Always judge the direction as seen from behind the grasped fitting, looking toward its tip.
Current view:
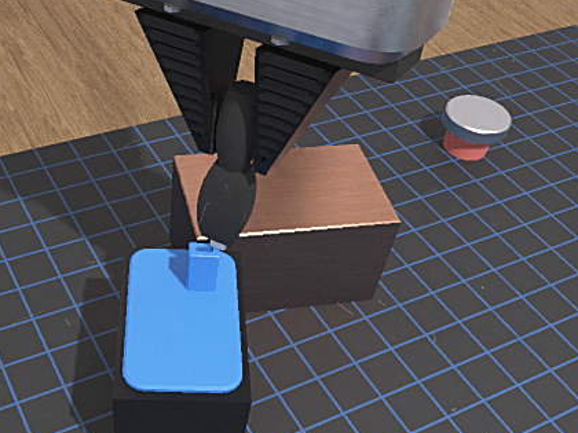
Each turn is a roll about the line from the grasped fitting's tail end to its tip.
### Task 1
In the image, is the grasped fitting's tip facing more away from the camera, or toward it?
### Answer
Away
